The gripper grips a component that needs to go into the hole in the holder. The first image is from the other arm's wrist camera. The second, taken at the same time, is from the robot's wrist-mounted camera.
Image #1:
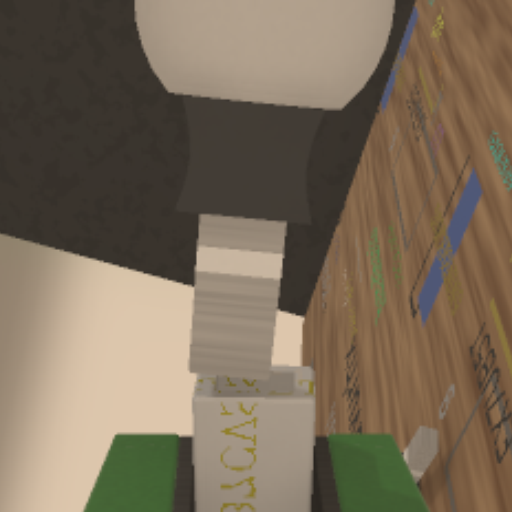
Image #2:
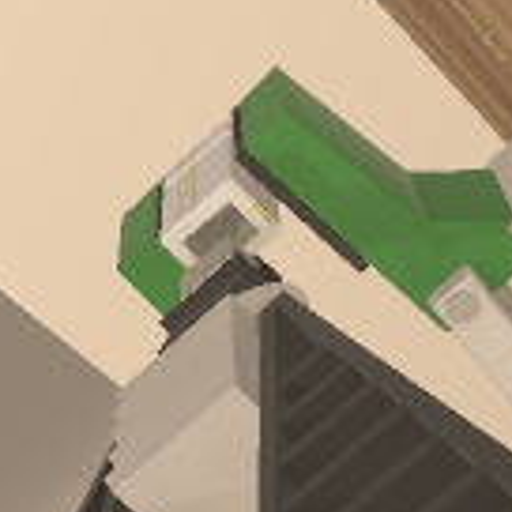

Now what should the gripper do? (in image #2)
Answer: Tilt the component's tail end 7.1° further from the camera, pivoting on its tip. Shift the component 3 mm nearer to the camera. Then push it straight in.
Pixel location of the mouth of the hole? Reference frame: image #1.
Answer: [255, 380]
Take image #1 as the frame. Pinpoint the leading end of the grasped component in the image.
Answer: [229, 369]
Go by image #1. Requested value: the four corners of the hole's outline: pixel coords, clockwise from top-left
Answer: [217, 370], [294, 371], [295, 391], [213, 390]
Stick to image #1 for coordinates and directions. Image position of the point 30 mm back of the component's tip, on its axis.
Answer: [260, 35]
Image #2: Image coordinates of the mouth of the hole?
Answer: [220, 236]
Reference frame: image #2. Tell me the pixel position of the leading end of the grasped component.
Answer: [219, 268]
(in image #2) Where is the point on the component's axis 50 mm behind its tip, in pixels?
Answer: [227, 437]
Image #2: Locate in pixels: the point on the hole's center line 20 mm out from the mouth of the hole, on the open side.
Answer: [222, 308]
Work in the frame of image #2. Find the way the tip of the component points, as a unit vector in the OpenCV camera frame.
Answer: [-0.02, -0.32, 0.95]
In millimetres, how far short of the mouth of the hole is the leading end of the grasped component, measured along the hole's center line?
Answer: 2 mm
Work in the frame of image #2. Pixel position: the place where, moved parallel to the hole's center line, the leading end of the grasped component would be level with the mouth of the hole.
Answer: [218, 261]
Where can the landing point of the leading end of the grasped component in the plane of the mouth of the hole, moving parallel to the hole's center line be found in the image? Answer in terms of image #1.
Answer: [229, 389]
